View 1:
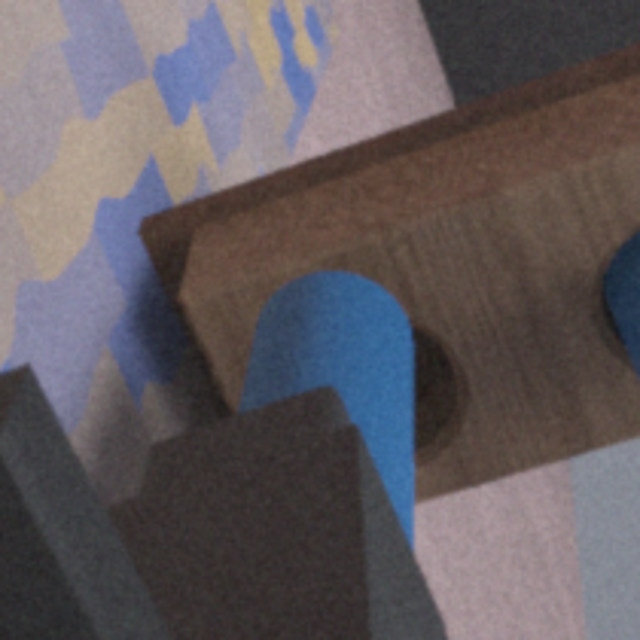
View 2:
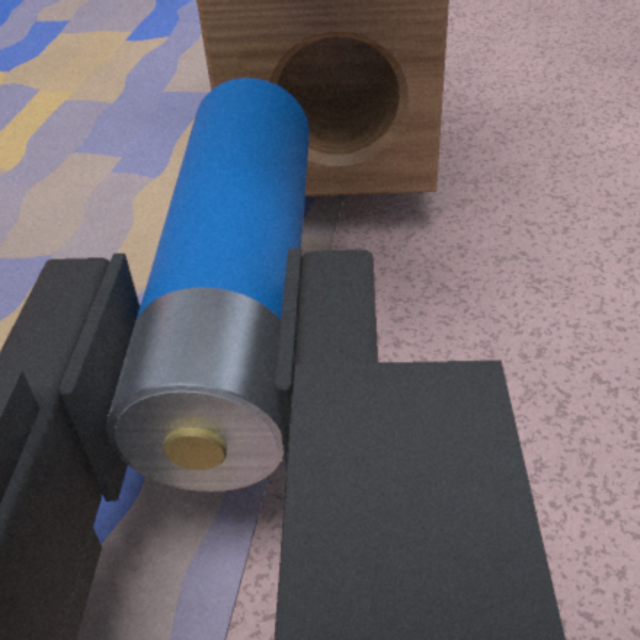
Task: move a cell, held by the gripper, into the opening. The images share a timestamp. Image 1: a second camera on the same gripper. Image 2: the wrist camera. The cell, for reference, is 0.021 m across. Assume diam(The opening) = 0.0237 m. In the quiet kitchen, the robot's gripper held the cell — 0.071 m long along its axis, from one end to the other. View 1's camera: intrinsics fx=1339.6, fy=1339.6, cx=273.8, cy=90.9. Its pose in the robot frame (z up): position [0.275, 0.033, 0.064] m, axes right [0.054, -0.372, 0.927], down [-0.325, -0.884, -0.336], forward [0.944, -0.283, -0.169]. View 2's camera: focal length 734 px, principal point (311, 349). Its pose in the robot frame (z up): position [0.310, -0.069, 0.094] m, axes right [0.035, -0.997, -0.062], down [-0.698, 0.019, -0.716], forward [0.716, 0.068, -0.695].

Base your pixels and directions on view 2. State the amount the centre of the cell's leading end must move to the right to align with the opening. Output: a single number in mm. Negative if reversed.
15.2
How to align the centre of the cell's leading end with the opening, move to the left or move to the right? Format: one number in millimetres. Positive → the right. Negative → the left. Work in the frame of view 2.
15.2
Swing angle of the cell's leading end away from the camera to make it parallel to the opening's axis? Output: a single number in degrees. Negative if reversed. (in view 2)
2
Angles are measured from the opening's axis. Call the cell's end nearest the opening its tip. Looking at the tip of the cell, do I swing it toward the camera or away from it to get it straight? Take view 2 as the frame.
Away
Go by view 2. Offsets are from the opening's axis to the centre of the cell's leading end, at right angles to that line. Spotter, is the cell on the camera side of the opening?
No
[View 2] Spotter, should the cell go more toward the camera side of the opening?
Yes
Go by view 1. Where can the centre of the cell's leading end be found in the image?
(333, 340)
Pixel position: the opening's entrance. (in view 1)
(375, 396)
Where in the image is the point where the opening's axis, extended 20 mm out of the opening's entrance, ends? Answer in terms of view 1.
(378, 480)
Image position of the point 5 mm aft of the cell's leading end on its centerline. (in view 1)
(331, 359)
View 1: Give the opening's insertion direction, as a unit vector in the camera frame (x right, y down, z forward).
[0.05, -0.33, 0.94]
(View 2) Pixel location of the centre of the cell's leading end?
(252, 132)
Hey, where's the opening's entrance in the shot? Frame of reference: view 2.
(337, 103)
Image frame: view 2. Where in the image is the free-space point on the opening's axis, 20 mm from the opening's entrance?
(336, 156)
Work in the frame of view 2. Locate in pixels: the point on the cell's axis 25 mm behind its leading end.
(237, 213)
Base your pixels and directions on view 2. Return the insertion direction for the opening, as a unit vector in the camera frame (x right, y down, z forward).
[0.04, -0.70, 0.72]
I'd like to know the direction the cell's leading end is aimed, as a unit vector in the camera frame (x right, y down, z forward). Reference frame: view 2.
[0.04, -0.72, 0.69]
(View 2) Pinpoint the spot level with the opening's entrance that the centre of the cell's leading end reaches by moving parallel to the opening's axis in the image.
(256, 108)
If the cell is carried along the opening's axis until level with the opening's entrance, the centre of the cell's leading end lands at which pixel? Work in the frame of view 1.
(334, 307)
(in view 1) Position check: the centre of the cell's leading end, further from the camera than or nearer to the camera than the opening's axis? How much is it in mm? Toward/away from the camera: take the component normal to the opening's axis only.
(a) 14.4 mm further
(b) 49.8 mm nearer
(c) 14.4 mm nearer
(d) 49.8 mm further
c
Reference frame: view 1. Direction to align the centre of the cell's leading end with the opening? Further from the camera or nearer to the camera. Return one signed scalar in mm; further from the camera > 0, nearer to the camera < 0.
14.4
